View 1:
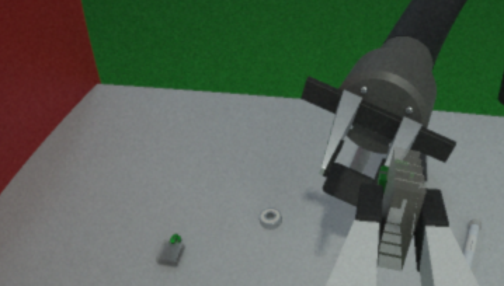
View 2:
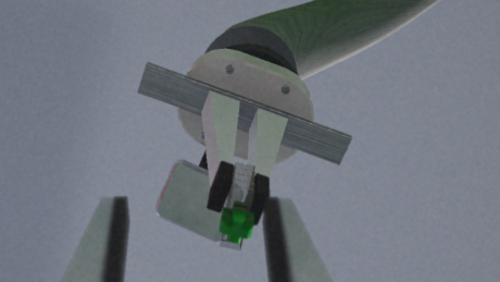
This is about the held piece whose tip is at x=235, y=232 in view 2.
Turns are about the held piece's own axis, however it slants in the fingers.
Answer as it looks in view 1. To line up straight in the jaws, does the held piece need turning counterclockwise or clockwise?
counterclockwise
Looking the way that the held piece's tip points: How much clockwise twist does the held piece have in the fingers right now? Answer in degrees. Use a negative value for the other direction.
9
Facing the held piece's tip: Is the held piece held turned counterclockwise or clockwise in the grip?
counterclockwise
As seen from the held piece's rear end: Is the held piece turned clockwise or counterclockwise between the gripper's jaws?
clockwise
